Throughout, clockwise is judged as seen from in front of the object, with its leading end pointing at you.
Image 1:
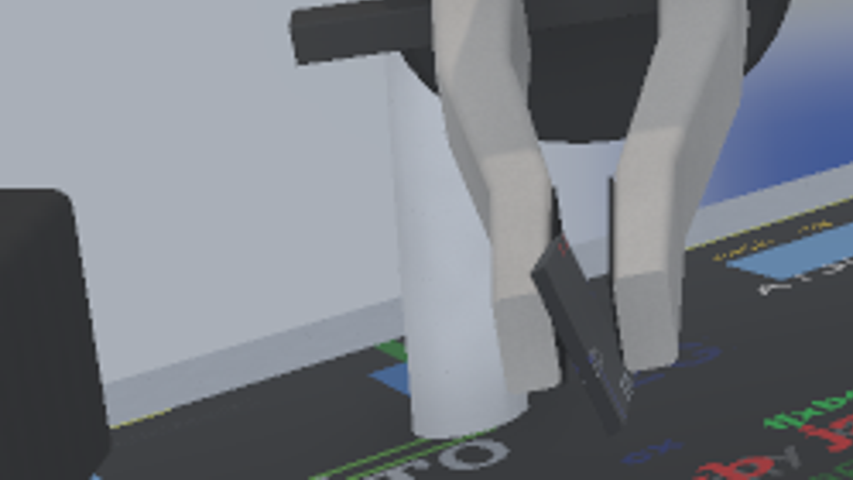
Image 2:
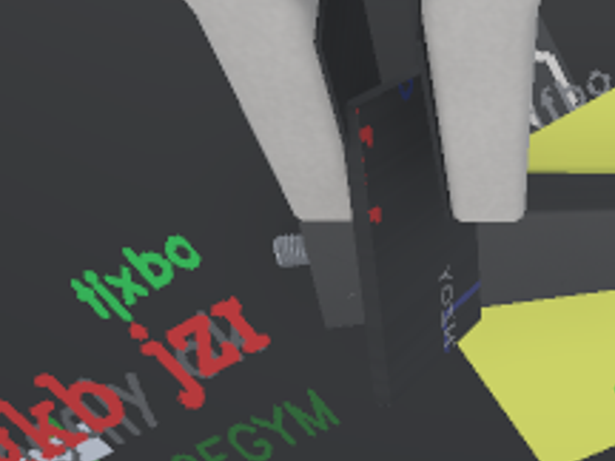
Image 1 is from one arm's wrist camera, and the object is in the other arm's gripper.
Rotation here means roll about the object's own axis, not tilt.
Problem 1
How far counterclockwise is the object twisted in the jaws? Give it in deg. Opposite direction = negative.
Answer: 21
